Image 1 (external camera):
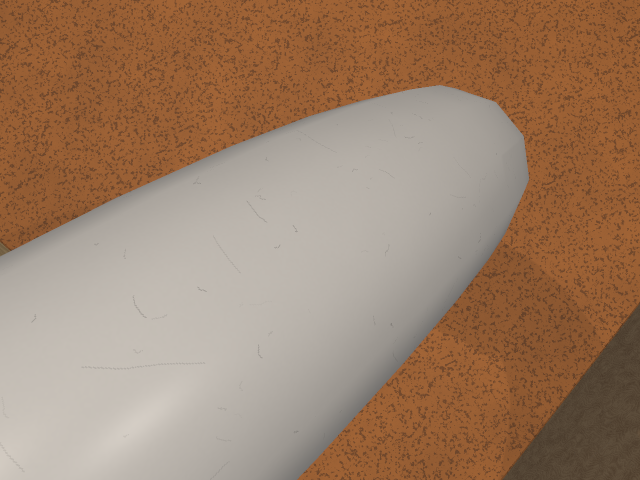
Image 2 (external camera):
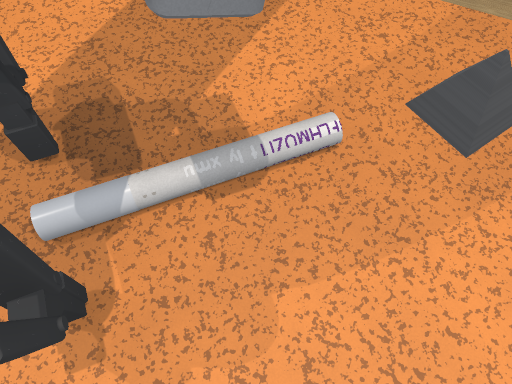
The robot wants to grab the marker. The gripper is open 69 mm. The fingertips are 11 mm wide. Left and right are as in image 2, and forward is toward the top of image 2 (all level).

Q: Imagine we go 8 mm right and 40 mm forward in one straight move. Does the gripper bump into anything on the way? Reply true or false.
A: true
